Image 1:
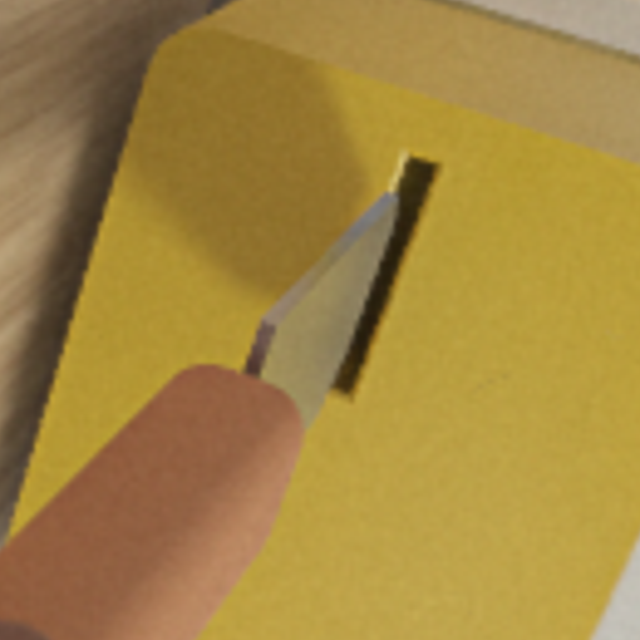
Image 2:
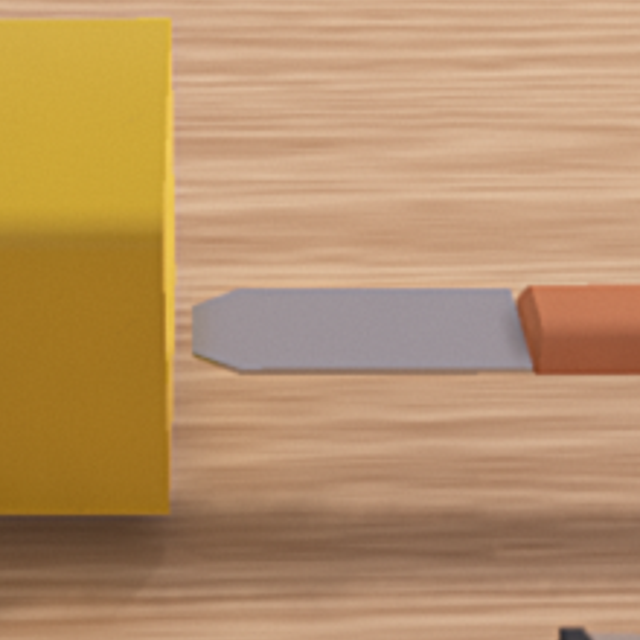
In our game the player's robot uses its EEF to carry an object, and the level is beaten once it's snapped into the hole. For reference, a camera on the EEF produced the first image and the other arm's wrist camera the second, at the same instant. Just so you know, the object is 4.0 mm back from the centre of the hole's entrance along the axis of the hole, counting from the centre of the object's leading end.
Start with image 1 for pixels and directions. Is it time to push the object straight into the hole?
Yes. It's lined up and straight, so slide it straight in.
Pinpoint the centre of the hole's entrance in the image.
[377, 279]
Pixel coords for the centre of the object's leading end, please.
[366, 288]
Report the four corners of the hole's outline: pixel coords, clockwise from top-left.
[406, 155], [437, 165], [350, 397], [321, 386]
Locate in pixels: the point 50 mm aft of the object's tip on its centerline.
[241, 435]
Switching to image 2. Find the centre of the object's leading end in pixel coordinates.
[192, 330]
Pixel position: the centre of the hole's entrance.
[169, 329]
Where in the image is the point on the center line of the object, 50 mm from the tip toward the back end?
[483, 329]
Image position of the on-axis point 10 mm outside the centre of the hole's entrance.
[227, 329]
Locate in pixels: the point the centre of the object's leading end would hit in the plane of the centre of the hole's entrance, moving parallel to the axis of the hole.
[169, 330]
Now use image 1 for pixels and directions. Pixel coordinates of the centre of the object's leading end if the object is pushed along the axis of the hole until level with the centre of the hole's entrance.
[374, 278]
